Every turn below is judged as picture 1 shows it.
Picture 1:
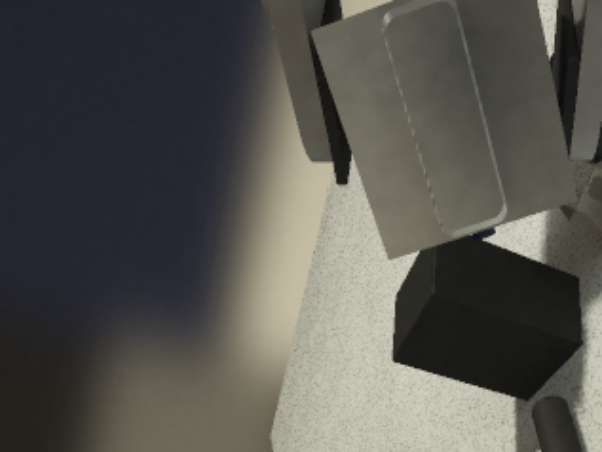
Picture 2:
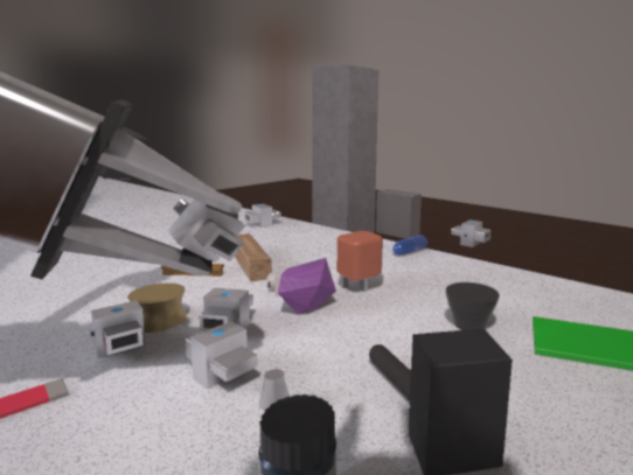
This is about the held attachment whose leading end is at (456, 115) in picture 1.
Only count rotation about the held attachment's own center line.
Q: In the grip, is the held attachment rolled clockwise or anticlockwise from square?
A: anticlockwise
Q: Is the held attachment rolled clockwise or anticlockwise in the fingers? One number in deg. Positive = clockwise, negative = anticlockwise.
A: -16
